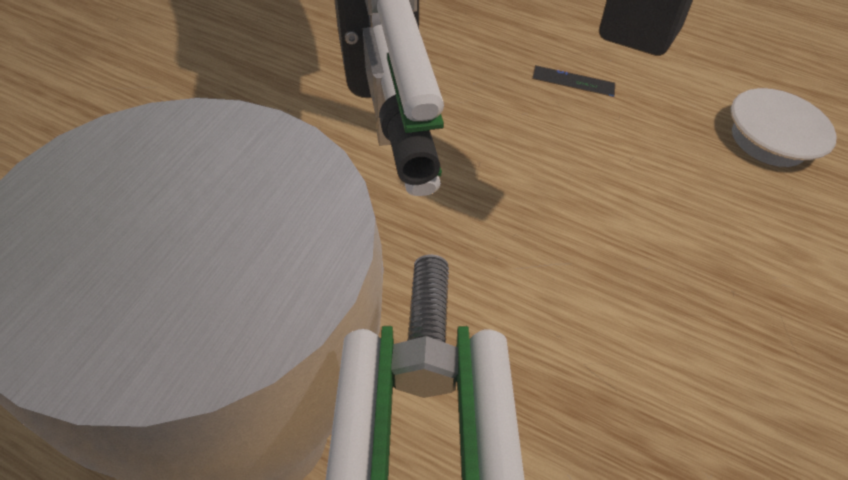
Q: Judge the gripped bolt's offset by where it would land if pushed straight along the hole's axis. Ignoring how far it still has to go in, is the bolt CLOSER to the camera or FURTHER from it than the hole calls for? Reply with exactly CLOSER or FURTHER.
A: FURTHER
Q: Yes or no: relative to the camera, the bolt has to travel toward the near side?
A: Yes
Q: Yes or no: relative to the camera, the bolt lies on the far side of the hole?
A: Yes
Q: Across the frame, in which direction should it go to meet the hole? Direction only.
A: right
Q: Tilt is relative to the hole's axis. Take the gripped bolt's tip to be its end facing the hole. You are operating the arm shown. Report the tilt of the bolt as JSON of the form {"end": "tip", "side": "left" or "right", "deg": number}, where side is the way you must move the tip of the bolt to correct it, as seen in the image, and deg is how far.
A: {"end": "tip", "side": "left", "deg": 14}
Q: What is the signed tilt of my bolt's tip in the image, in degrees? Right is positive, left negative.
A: 14°
